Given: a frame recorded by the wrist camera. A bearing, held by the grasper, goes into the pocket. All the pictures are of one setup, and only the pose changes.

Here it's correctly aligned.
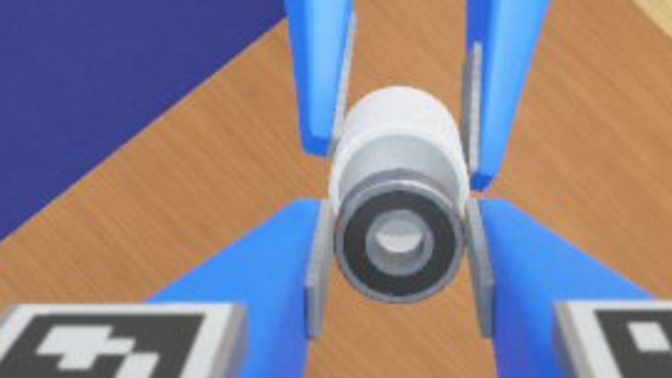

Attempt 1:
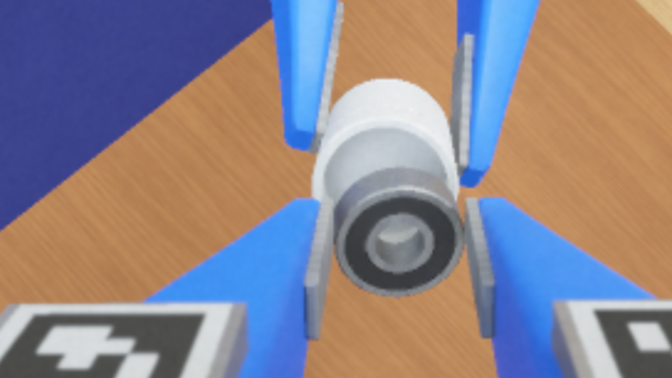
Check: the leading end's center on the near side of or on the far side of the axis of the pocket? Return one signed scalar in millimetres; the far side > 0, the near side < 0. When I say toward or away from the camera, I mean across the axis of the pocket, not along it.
1.8

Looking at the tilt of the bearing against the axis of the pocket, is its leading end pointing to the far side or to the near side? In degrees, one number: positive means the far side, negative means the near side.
-12

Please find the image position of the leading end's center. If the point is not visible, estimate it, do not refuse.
(396, 222)

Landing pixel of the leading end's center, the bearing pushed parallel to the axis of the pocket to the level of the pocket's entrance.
(396, 200)

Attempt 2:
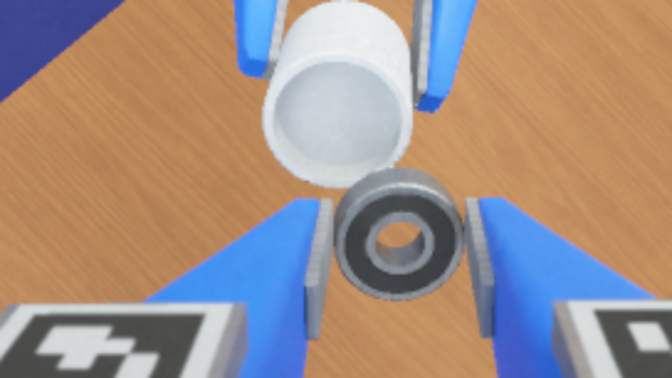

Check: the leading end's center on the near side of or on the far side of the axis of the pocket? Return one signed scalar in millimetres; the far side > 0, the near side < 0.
10.3

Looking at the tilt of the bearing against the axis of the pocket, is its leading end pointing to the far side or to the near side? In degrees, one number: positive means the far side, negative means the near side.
2

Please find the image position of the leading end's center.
(396, 225)

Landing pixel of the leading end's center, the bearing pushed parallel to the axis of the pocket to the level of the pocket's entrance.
(396, 194)

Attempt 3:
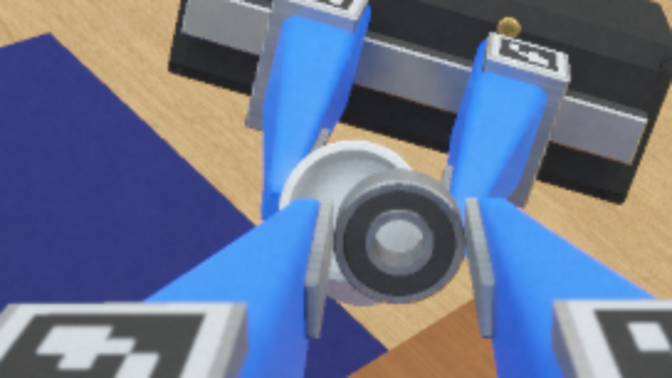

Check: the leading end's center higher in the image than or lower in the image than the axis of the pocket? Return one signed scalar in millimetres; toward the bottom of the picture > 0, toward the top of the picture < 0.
4.0

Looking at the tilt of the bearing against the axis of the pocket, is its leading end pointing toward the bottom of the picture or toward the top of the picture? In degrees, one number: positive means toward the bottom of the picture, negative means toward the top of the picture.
-32

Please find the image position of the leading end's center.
(399, 229)

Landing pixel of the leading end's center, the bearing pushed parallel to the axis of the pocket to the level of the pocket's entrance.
(401, 238)
